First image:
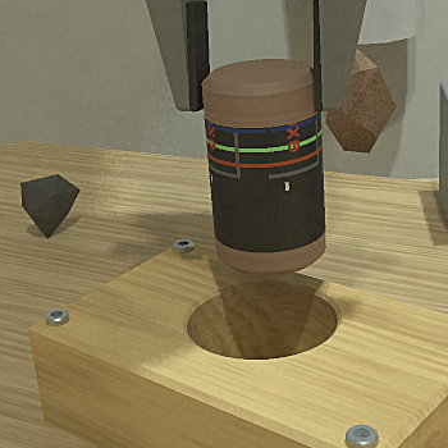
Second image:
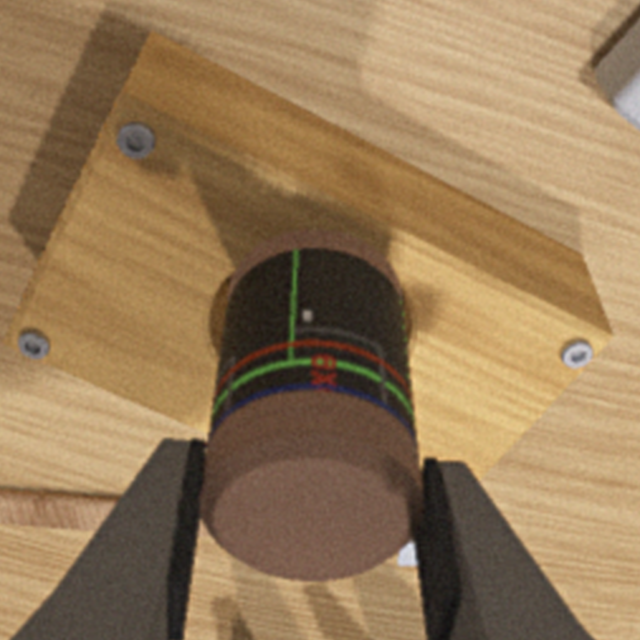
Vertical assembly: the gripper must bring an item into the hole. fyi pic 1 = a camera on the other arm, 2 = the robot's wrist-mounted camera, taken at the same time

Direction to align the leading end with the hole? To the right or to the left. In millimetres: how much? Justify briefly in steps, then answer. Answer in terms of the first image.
Leading end at [271, 254], hole at [261, 317]
Gap along the axis ≈ 9.5 mm
Pushed straight in, it lands at [273, 287]
Its miss has a component of 13.7 px to the right
Scale that way ≈ 3.97 px/mm
Offset = 13.7 / 3.97 = 3.5 mm
=> left, 3.5 mm
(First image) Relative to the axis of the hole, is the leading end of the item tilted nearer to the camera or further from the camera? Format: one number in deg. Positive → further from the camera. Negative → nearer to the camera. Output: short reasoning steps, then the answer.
If it were straight, the item would be seen about 65° from end-on
It's seen about 65° from end-on
Its rear end leans 65 - 65 = 0°
=> 0
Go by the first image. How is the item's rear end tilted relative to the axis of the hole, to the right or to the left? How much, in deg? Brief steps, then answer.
Leading end at [271, 254]
30 mm back along its center line: [264, 143]
If it were straight, that would be at [264, 143]
The difference has a component of 0.0 px to the right
At about 4.11 px/mm, that's 0.0 / 4.11 = 0.0 mm
Its rear end leans asin(0.0 / 30) = 0° that way
=> 0°
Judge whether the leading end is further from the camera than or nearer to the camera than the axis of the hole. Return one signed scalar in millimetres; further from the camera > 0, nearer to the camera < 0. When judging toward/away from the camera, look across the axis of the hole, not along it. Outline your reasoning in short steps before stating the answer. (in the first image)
The first image: leading end at [271, 254], hole at [261, 317]
The second image: leading end at [315, 295], hole at [310, 333]
Let g be the gap along the axis, d the offset away from the first image's camera, and s the offset to the right in the first image
s ≈ 3.5 mm
In the first image it looks 15.7 mm out along the axis: 0.87 g + 0.49 d = 15.7
In the second image it looks -6.2 mm out along the axis: 0.63 g - 0.77 d - 0.14 s = -6.2
Solving: g = 9.5 mm, d = 15.2 mm
=> +15.2
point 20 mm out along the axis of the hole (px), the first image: [256, 243]
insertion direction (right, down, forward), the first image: [0.09, 0.92, 0.37]
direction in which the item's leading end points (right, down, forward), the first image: [0.09, 0.92, 0.37]
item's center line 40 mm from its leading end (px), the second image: [312, 477]
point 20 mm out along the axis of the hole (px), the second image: [308, 409]
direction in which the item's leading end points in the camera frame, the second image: [-0.01, -0.49, 0.87]
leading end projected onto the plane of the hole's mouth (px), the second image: [316, 261]
